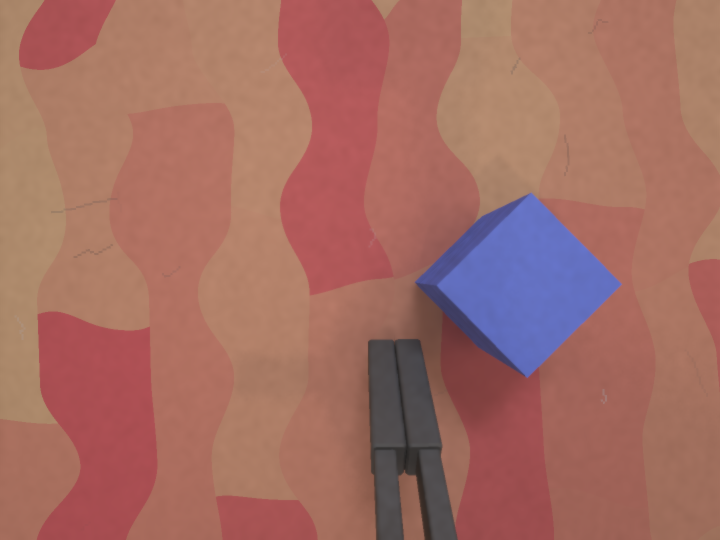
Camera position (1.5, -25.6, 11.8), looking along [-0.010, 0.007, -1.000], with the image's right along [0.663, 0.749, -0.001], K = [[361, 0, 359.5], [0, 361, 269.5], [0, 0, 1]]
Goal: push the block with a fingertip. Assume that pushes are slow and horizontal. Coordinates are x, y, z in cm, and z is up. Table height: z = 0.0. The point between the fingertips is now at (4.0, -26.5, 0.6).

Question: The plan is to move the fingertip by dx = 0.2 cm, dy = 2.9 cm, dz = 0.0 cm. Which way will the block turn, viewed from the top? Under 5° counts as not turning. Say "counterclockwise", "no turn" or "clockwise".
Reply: no turn
